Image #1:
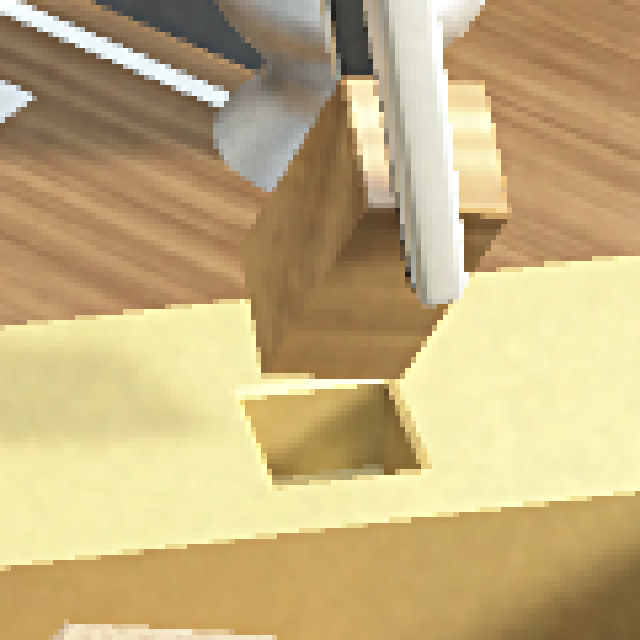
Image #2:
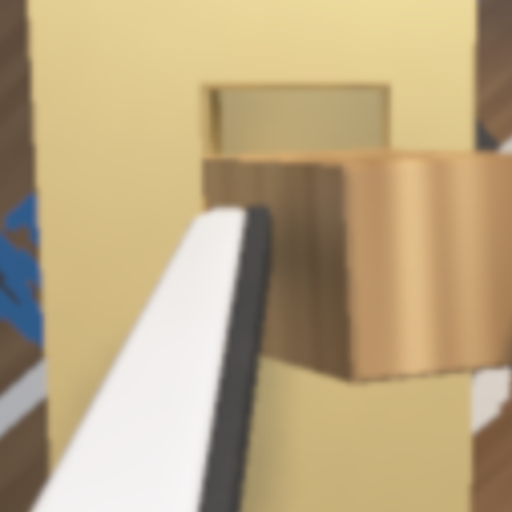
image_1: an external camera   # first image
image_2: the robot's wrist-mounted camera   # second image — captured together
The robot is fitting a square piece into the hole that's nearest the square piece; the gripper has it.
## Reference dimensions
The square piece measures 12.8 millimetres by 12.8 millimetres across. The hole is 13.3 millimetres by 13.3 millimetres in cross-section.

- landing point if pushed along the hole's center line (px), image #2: (297, 198)

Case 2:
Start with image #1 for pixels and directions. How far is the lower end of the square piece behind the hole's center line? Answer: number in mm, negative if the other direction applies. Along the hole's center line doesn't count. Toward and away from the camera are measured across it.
-0.5
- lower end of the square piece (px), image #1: (318, 315)
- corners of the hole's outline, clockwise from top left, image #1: (240, 392), (386, 375), (423, 465), (275, 482)
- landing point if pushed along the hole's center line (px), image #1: (312, 431)
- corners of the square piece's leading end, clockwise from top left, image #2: (199, 157), (366, 148), (374, 324), (207, 339)
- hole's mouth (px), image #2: (296, 176)
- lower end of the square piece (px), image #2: (288, 242)

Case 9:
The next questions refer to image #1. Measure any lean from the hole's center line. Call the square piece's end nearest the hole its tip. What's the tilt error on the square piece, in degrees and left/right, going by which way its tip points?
17° left

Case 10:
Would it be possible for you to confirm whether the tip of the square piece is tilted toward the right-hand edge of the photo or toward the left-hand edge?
It is tilted toward the left-hand edge.
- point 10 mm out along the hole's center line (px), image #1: (336, 335)
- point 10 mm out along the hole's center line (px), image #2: (289, 209)

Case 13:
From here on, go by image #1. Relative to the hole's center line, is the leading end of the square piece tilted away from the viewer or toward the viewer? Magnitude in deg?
away, 21°

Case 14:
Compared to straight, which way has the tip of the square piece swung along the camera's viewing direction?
Away from the camera

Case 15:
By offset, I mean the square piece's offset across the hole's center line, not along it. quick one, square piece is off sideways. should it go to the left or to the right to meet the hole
to the right

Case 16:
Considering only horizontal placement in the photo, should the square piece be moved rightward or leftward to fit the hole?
It should be moved rightward.
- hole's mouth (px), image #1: (331, 428)
